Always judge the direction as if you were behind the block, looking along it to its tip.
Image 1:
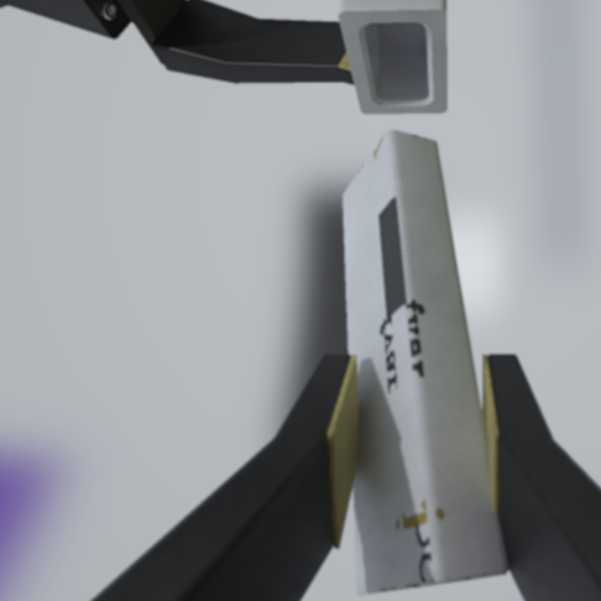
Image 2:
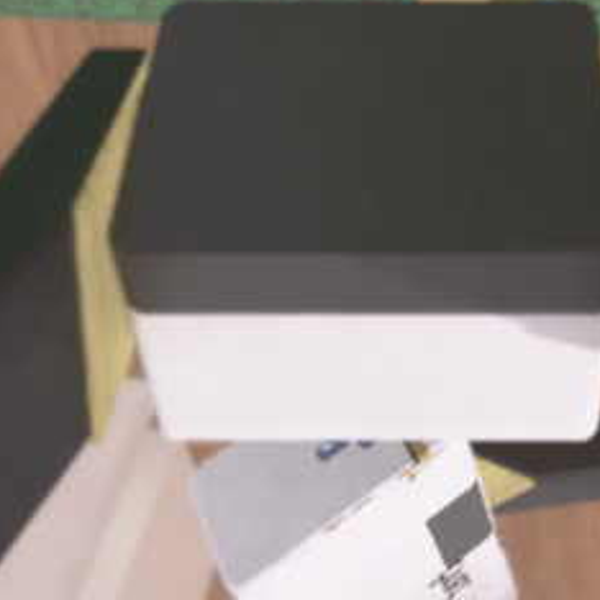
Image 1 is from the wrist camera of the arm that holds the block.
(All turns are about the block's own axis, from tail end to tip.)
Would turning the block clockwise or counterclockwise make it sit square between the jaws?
Counterclockwise
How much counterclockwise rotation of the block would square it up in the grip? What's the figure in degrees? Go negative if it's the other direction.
30
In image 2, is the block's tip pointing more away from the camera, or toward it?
Toward
